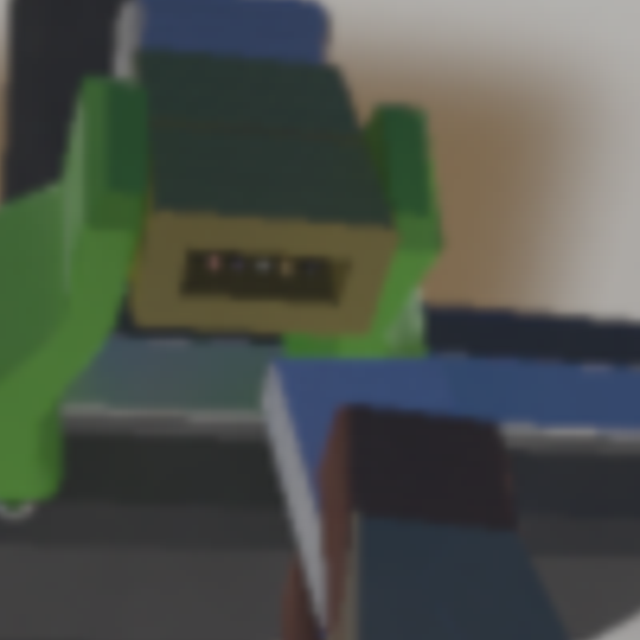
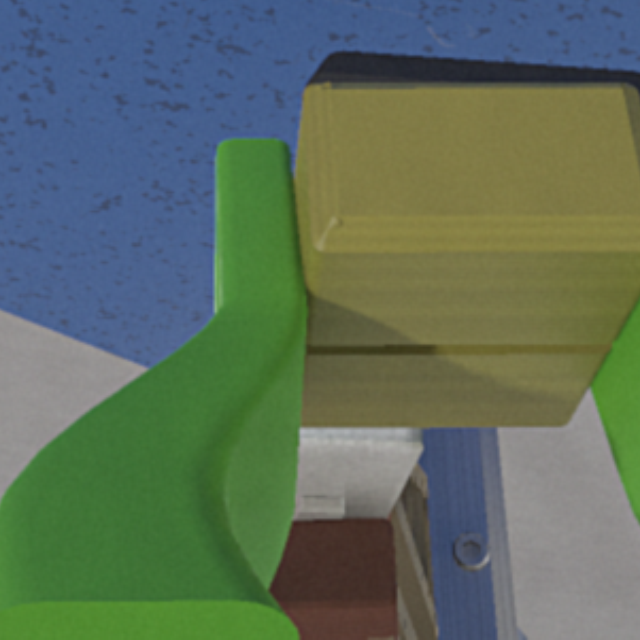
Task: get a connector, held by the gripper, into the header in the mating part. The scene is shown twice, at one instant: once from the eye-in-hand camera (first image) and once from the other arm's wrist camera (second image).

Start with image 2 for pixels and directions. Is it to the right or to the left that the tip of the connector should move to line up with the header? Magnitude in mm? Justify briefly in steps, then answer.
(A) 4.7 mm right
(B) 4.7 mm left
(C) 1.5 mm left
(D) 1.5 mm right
Tip at [340, 415], header at [422, 352]
Gap along the axis ≈ 11.3 mm
Pushed straight in, it lands at [353, 354]
Its miss has a component of 66.1 px to the left
Scale that way ≈ 14.06 px/mm
Offset = 66.1 / 14.06 = 4.7 mm
So: A
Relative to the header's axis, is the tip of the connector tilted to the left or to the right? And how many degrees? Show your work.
Tip at [340, 415]
20 mm back along its center line: [310, 497]
If it were straight, that would be at [321, 503]
The difference has a component of 11.3 px to the left
At about 11.21 px/mm, that's 11.3 / 11.21 = 1.0 mm
Its back end leans asin(1.0 / 20) = 3° that way, so its tip points to the right
So: right, 3 degrees
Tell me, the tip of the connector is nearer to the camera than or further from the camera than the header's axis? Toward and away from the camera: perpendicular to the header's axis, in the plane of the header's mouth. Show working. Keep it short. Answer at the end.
Tip at [340, 415], header at [422, 352]
Gap along the axis ≈ 11.3 mm
Pushed straight in, it lands at [353, 354]
Its miss has a component of 20.5 px nearer to the camera
Scale that way ≈ 12.56 px/mm
Offset = 20.5 / 12.56 = 1.6 mm
So: nearer
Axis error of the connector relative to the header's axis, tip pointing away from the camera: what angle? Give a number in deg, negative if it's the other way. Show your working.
Tip at [340, 415]
20 mm back along its center line: [310, 497]
If it were straight, that would be at [321, 503]
The difference has a component of 1.9 px further from the camera
At about 10.71 px/mm, that's 1.9 / 10.71 = 0.2 mm
Its back end leans asin(0.2 / 20) = 1° that way, so its tip points nearer to the camera
So: -1
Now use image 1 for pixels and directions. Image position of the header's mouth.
[265, 277]
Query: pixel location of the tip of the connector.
[349, 377]
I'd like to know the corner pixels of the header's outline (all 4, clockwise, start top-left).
[187, 247], [352, 259], [339, 305], [178, 296]
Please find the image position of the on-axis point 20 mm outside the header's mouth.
[304, 457]
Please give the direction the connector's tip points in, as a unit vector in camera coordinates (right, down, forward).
[-0.17, -0.72, 0.67]
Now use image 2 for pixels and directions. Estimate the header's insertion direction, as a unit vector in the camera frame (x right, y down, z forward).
[0.01, -0.56, -0.83]
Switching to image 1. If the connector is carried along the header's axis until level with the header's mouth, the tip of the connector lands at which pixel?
[324, 282]
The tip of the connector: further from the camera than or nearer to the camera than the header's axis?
further
